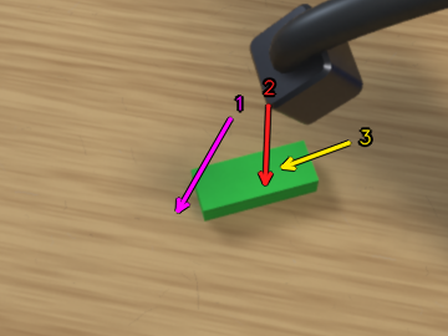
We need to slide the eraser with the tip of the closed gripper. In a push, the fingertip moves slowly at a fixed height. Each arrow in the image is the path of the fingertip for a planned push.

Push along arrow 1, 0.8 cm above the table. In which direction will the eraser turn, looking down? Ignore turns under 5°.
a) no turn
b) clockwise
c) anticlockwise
c
